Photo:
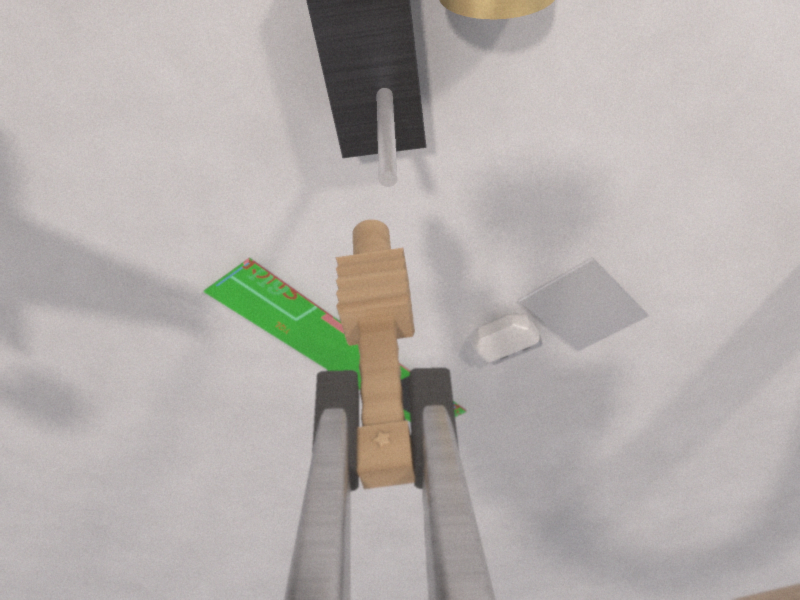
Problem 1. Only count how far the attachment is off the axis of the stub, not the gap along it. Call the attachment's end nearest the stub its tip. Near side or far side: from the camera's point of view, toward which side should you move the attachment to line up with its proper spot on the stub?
Far side
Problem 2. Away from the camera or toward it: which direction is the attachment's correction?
Away from the camera.
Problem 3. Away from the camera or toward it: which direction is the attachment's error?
Toward the camera.
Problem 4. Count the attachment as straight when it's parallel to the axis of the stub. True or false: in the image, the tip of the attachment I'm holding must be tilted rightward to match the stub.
True
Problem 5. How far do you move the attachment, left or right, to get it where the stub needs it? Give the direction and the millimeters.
5.0 mm right
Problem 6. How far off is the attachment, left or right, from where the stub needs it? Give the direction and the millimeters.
5.0 mm left
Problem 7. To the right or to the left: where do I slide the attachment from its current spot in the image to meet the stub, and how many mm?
To the right, 5.0 mm
